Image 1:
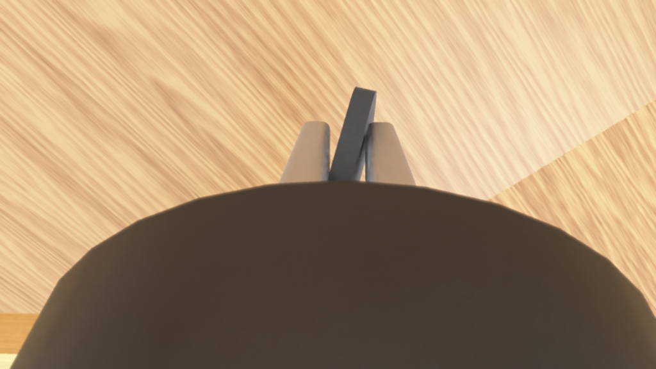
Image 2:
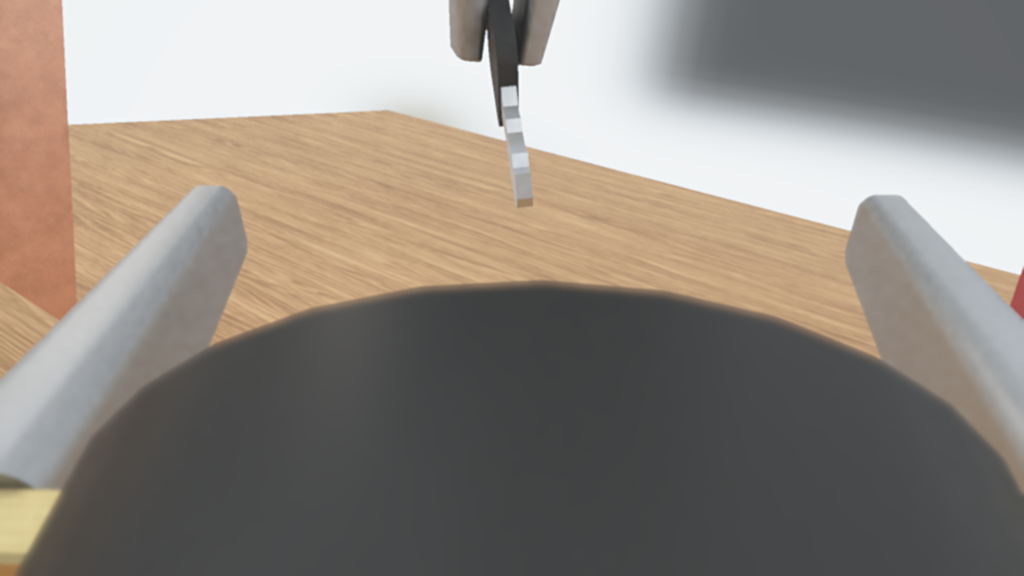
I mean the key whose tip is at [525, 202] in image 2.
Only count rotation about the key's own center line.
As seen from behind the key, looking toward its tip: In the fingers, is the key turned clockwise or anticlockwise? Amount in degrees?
14° clockwise
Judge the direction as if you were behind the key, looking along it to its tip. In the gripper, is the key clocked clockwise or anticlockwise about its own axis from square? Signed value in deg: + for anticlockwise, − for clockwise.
-14
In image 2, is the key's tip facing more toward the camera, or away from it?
toward
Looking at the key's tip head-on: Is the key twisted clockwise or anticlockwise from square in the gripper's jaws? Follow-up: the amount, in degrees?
14° anticlockwise
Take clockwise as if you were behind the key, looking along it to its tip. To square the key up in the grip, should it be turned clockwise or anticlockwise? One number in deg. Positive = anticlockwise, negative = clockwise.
14
